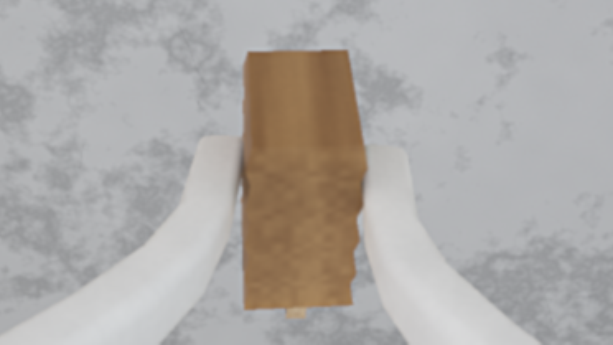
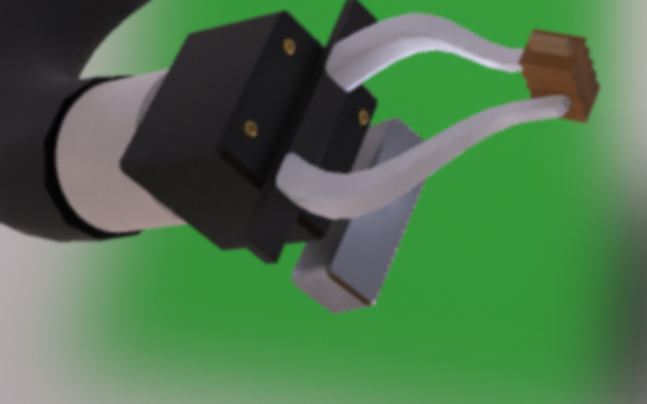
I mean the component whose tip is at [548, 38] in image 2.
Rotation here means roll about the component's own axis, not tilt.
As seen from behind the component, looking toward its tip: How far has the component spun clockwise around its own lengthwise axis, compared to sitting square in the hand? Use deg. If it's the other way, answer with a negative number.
-7
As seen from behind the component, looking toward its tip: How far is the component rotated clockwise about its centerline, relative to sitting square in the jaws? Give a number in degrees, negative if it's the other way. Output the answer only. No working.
-7
